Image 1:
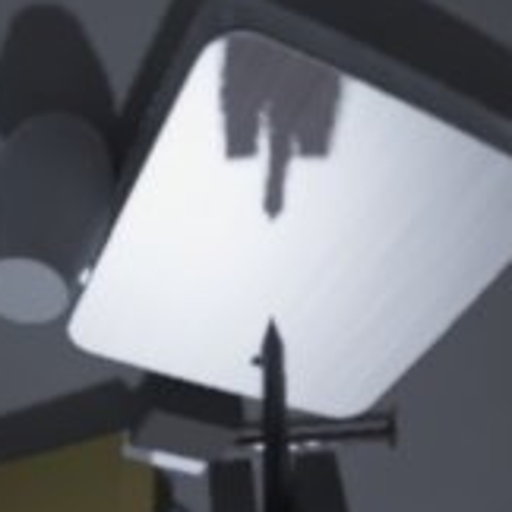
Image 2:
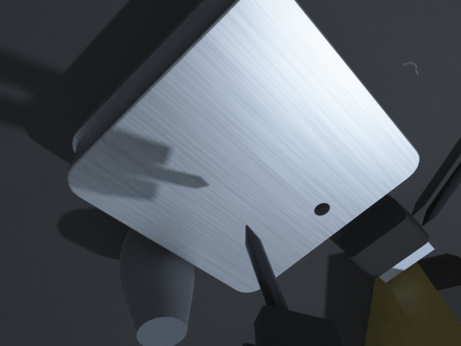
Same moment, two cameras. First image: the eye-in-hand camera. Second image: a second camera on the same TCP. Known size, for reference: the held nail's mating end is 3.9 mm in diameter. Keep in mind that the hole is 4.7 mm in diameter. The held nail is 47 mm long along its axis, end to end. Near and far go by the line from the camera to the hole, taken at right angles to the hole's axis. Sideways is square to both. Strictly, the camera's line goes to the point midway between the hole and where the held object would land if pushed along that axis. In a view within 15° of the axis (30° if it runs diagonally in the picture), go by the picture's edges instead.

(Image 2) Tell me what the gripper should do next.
Tilt the held nail's back end 4° to the near side, pivoting on its tip. Shift the held nail 19.4 mm right and 18.1 mm to the far side. Then push it straight in.
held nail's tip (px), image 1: x=271, y=315
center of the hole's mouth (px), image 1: x=261, y=360
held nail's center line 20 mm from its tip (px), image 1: x=275, y=427
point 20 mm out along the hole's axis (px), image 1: x=268, y=446
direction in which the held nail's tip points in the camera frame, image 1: [0.04, -0.71, 0.70]
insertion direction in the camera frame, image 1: [0.00, -0.66, 0.75]
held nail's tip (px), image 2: x=246, y=225
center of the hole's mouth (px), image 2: x=322, y=209
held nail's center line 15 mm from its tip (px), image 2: x=265, y=275
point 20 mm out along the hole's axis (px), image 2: x=350, y=260
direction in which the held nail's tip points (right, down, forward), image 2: [-0.24, -0.62, 0.75]
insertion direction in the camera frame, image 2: [-0.19, -0.57, 0.80]
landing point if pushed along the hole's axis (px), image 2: x=235, y=193
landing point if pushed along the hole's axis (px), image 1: x=265, y=260
